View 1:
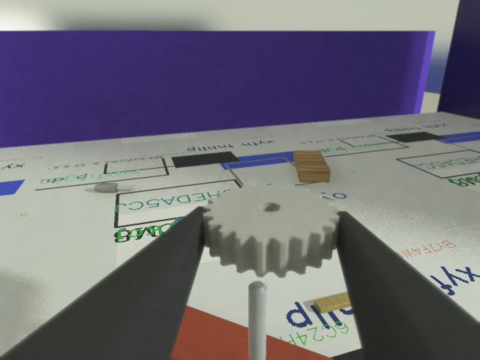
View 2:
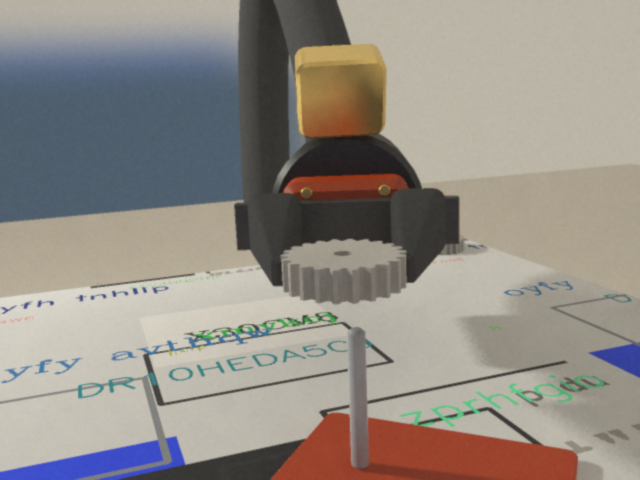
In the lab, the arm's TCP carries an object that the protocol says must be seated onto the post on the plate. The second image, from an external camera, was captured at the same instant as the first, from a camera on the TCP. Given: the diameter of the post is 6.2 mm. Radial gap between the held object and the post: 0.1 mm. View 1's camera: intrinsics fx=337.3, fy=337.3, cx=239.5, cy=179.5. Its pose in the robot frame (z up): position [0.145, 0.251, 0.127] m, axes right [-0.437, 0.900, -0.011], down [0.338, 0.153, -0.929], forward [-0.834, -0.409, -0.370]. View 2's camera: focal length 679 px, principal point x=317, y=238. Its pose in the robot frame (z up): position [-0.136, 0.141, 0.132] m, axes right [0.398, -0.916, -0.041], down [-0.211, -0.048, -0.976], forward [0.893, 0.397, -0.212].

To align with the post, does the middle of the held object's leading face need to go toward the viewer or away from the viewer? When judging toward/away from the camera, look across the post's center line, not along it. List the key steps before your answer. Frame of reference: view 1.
View 1: leading end at x=269, y=237, post at x=257, y=284
View 2: leading end at x=344, y=284, post at x=356, y=329
Let g be the gap along the axis, d the offset away from view 1's camera, and s the offset to the right in view 1
s ≈ 3.4 mm
In view 1 it looks 14.1 mm out along the axis: 0.78 g + 0.63 d - 0.01 s = 14.1
In view 2 it looks 14.4 mm out along the axis: 0.94 g - 0.34 d = 14.4
Solving: g = 16.2 mm, d = 2.4 mm
Final answer: Toward
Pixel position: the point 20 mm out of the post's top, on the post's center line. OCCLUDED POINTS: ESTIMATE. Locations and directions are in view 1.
x=258, y=230
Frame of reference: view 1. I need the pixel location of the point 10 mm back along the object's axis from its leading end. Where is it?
x=269, y=208
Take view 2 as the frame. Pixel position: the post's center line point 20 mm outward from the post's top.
x=354, y=270
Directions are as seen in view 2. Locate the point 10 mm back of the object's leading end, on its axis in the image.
x=343, y=254
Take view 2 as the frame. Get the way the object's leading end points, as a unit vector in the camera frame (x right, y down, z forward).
[0.04, 0.97, 0.22]
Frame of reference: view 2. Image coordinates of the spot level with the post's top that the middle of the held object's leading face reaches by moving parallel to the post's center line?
x=345, y=331
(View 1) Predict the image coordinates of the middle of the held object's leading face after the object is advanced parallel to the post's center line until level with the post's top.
x=268, y=279
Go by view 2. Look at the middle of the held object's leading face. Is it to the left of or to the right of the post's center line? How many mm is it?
Left, 3.4 mm
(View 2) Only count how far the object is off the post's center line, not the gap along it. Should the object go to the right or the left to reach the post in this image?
The right
